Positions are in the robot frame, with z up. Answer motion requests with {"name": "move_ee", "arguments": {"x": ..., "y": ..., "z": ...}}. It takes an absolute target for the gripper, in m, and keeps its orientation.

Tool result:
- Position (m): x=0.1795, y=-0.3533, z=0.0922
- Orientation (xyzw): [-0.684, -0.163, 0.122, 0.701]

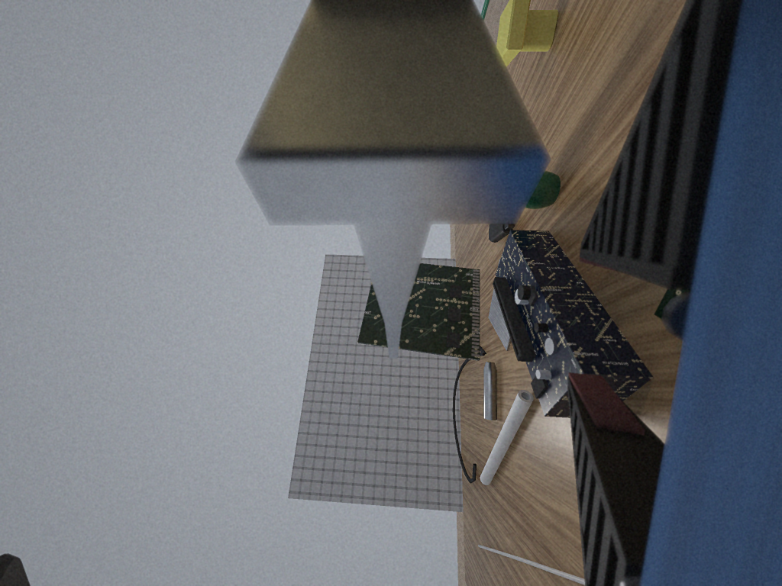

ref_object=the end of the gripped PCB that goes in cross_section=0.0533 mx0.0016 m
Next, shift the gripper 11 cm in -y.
{"name": "move_ee", "arguments": {"x": 0.1795, "y": -0.4633, "z": 0.0922}}
